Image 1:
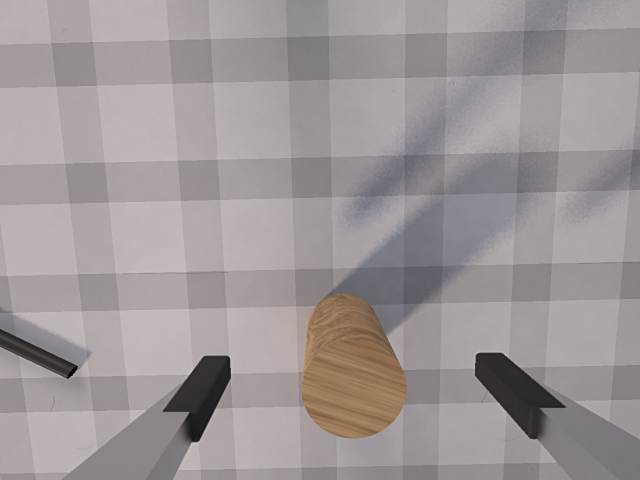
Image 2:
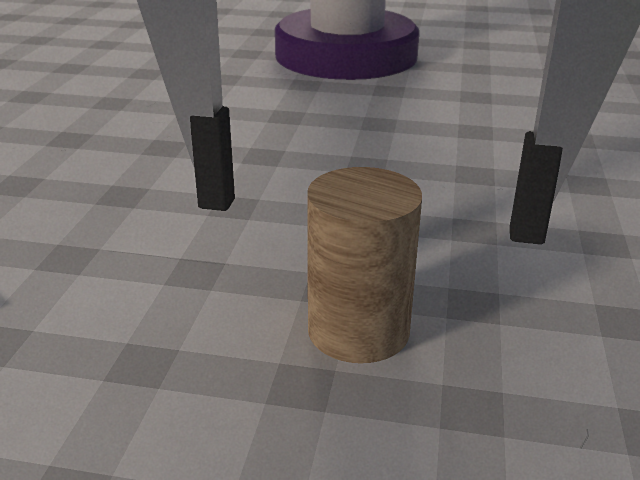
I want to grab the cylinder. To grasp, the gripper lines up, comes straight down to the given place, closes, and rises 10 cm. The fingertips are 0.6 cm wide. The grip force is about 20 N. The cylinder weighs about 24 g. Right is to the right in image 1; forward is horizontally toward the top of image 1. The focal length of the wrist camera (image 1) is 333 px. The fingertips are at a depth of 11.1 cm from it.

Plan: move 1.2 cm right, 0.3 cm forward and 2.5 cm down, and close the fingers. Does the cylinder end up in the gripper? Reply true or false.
true
